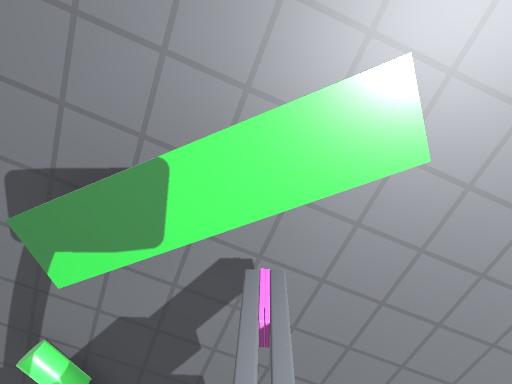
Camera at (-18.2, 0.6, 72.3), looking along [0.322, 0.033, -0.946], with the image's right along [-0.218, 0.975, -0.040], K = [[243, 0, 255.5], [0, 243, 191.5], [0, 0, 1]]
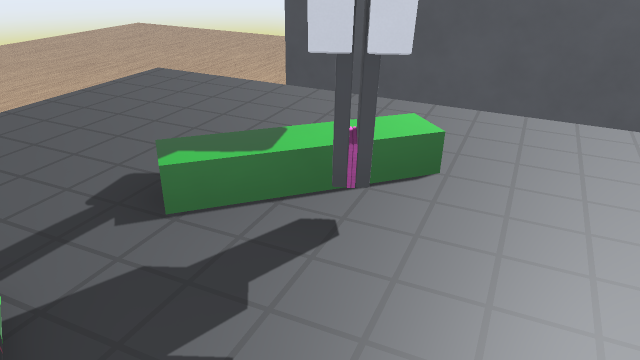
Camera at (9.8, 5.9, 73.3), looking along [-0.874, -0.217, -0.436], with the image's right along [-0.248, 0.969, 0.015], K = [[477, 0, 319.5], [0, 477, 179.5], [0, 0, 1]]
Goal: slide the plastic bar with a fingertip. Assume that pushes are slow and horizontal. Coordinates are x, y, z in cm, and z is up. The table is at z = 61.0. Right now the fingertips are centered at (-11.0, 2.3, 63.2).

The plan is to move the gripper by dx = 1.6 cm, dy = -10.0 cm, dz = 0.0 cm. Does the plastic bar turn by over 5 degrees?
Yes.
